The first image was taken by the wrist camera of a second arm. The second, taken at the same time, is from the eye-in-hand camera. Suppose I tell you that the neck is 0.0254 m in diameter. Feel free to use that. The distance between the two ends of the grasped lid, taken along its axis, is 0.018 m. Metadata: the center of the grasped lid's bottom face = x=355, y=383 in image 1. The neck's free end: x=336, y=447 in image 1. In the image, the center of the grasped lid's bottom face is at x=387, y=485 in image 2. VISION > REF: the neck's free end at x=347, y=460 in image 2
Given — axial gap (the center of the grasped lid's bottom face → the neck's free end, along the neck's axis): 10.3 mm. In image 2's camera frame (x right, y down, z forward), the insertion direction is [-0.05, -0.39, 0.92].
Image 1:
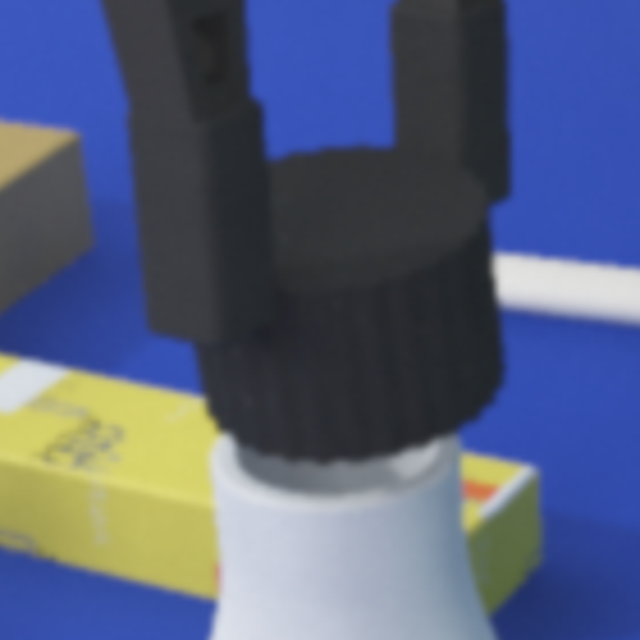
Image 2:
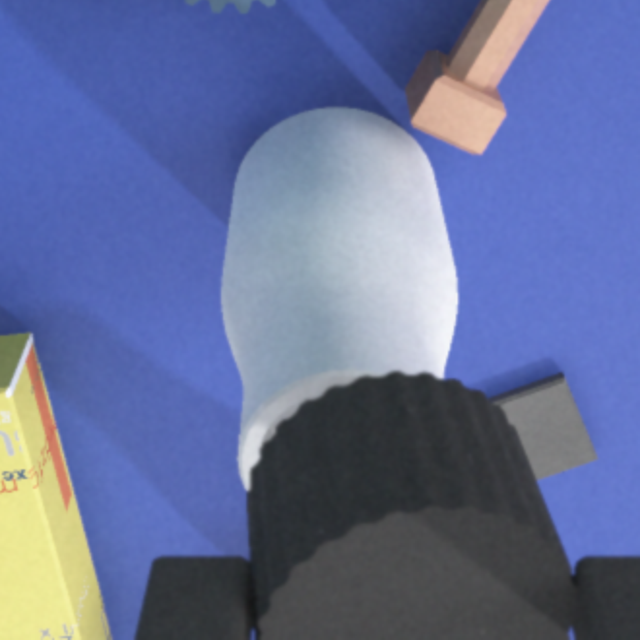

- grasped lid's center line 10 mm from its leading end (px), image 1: x=342, y=292
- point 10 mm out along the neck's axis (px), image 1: x=329, y=357
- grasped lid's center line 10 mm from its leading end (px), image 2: x=404, y=561
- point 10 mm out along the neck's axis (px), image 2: x=349, y=527
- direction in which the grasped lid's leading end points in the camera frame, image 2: [-0.15, -0.39, 0.91]
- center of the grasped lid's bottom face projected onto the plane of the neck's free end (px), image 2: x=381, y=418
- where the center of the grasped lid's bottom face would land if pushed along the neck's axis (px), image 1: x=362, y=476
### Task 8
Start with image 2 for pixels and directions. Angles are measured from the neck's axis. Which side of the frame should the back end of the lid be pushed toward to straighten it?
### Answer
Left
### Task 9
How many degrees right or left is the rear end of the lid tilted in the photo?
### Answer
6° right.
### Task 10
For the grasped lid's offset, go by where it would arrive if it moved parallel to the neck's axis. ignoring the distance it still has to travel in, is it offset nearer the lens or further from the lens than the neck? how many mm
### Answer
nearer the lens, 6 mm
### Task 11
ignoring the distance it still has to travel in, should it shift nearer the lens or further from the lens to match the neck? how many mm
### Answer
further from the lens, 6 mm
